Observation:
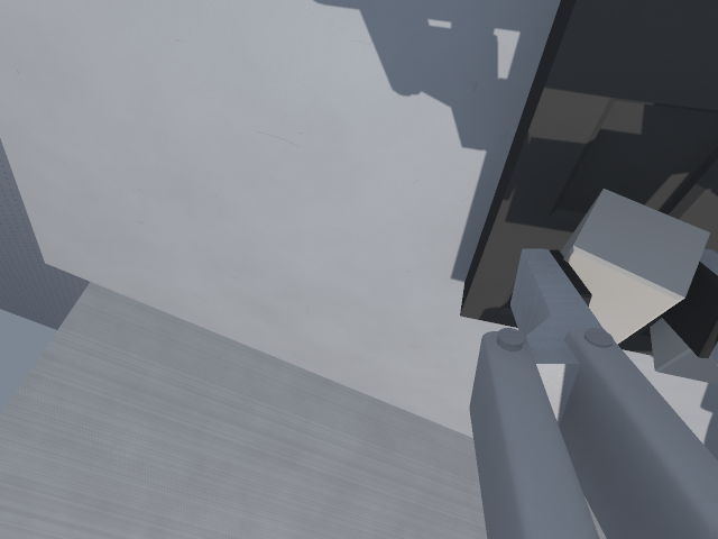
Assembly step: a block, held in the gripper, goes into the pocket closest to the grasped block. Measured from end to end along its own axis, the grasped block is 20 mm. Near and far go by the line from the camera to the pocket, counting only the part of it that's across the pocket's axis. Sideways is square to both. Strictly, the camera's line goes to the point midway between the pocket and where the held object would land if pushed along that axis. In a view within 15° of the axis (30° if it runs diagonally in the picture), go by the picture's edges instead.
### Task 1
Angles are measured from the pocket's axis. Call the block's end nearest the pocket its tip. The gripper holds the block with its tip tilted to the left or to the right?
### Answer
The tip is tilted to the right.

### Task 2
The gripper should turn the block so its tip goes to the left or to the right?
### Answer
So the tip goes to the left.

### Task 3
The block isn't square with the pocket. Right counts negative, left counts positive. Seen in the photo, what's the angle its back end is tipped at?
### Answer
21°

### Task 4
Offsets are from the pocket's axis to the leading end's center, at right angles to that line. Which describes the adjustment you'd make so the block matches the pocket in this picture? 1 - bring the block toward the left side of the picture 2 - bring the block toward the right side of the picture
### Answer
2

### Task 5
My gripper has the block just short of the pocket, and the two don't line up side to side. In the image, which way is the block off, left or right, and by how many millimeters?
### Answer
Left, 6 mm

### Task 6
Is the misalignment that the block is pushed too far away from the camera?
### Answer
Yes

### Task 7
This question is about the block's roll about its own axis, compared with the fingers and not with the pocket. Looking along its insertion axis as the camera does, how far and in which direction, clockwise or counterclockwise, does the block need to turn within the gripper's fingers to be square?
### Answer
It needs to turn 3° clockwise in the fingers.

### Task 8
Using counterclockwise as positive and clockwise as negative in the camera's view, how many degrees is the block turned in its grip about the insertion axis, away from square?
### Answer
+3°

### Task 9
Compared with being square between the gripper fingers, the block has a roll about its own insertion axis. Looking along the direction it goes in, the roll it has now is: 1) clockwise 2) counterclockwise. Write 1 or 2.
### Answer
2
